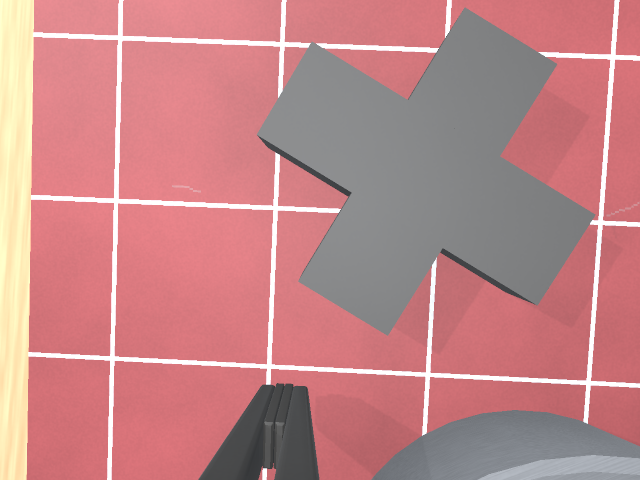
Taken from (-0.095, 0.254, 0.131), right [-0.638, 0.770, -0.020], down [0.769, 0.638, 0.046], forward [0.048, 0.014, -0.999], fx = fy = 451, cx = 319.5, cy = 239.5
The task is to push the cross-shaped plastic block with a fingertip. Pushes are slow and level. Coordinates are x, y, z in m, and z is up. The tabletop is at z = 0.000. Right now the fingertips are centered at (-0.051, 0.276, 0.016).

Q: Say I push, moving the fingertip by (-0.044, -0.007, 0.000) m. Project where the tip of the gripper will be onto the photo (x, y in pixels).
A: (371, 255)

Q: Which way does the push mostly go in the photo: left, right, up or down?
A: up

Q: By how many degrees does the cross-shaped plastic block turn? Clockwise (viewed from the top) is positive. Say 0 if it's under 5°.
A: 0

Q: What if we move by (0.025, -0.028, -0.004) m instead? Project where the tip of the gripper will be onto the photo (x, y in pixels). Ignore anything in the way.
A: (149, 399)
